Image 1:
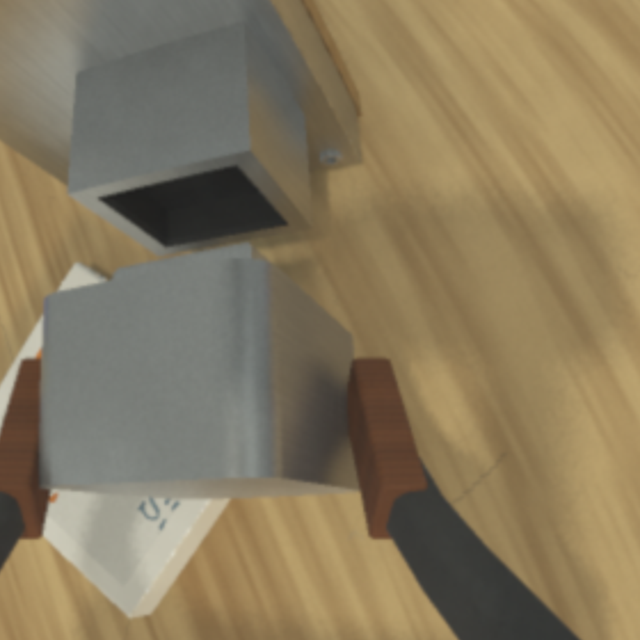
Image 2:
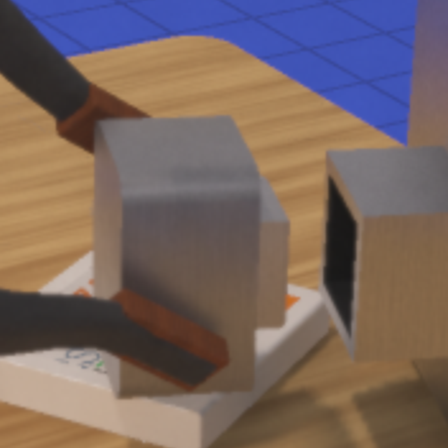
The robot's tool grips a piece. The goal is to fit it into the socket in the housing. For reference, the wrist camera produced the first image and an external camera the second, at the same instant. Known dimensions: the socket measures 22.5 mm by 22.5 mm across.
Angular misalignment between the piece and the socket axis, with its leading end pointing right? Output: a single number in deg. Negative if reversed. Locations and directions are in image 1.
0

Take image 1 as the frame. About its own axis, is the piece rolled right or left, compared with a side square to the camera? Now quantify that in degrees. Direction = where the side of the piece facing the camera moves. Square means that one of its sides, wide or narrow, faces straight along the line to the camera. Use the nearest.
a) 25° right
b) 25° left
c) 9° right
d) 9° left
b

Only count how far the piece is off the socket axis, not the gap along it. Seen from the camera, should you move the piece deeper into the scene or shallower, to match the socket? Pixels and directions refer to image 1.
Deeper

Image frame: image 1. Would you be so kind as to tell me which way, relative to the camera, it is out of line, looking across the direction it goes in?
Toward the camera

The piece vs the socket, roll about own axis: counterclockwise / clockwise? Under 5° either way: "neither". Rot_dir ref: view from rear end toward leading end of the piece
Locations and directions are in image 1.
neither

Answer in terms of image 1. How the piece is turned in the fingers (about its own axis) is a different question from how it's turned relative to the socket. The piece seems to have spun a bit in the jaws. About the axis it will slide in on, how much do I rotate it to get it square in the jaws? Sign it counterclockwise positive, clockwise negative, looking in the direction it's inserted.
-26°

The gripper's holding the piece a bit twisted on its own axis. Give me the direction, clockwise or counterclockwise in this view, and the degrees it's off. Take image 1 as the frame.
Counterclockwise, 26°

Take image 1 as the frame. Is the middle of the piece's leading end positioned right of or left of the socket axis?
right

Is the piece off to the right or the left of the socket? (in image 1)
It's off to the right.
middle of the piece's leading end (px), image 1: (212, 277)
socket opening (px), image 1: (197, 211)
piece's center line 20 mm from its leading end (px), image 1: (214, 405)
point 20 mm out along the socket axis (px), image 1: (198, 325)
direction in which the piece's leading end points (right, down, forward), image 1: [-0.01, -0.98, 0.19]
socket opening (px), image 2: (339, 255)
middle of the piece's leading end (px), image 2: (276, 250)
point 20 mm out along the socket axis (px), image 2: (239, 260)
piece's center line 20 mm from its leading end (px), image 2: (173, 256)
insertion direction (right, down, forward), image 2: [0.96, -0.06, 0.27]
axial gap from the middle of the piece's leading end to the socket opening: 14 mm
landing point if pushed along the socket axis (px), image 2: (345, 247)
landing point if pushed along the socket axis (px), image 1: (210, 197)
